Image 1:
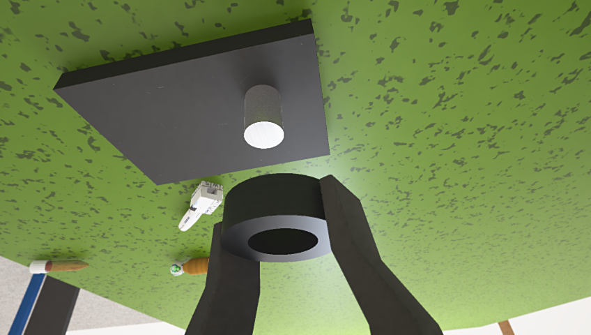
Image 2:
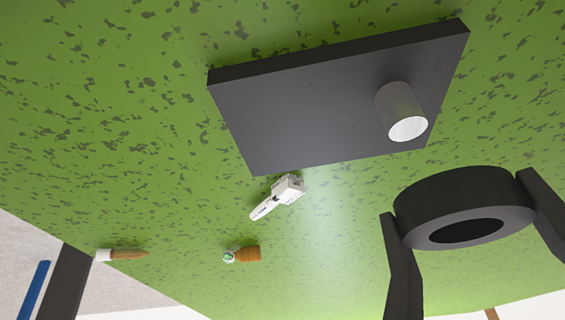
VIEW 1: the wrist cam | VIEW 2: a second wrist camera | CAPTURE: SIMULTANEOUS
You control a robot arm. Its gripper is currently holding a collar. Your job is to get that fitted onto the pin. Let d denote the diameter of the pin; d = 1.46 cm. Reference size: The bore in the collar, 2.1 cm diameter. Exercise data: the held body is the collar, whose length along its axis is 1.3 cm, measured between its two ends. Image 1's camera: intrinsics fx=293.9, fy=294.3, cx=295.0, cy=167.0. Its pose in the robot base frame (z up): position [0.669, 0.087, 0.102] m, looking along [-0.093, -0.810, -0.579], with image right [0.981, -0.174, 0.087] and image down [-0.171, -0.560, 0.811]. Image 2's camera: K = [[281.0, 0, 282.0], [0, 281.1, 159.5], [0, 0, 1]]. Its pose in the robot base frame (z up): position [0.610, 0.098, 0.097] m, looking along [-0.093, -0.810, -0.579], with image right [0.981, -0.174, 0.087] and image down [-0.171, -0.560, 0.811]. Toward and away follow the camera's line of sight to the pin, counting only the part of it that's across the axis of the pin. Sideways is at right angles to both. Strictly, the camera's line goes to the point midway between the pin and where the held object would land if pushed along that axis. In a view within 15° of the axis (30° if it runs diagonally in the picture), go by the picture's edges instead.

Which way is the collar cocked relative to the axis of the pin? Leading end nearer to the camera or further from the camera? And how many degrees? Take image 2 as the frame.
Further, 1°
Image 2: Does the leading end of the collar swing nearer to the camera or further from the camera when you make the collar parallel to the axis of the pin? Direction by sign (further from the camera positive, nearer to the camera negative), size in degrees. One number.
-1
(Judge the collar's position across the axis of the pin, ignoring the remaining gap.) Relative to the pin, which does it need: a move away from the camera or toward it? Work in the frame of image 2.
toward
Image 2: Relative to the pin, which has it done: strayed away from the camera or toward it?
away
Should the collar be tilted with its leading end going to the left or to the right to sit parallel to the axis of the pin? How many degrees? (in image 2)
Left, 2°
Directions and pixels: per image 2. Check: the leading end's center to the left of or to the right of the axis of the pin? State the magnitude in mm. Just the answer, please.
Right, 3 mm
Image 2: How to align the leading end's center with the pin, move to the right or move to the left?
Left
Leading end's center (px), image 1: (282, 204)
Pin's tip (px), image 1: (264, 135)
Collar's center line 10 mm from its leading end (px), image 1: (282, 233)
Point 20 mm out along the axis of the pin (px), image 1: (265, 180)
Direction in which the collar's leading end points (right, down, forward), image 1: [-0.04, -0.81, 0.58]
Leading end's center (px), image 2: (448, 195)
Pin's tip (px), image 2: (408, 129)
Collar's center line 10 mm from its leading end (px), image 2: (460, 223)
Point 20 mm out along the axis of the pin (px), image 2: (427, 172)
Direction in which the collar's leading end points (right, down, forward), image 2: [-0.04, -0.81, 0.58]
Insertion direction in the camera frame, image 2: [-0.09, -0.81, 0.58]
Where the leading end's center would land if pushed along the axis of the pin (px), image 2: (418, 132)
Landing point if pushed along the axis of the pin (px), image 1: (277, 138)
